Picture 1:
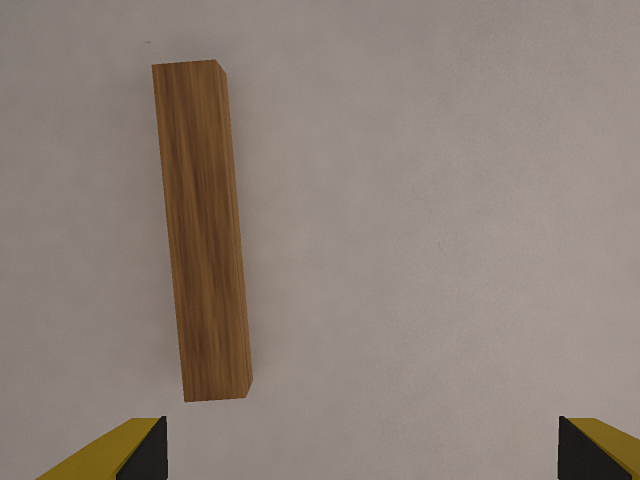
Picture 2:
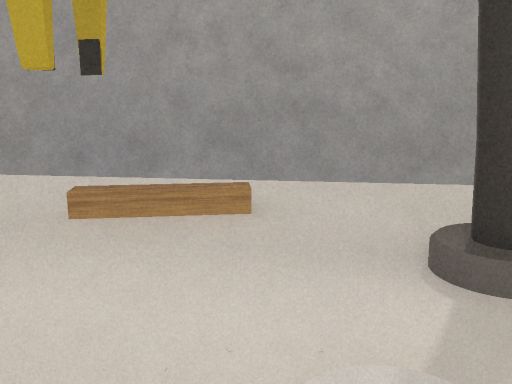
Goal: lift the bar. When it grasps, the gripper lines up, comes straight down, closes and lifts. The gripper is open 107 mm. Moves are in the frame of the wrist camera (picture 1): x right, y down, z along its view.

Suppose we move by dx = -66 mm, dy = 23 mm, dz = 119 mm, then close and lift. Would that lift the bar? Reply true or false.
true
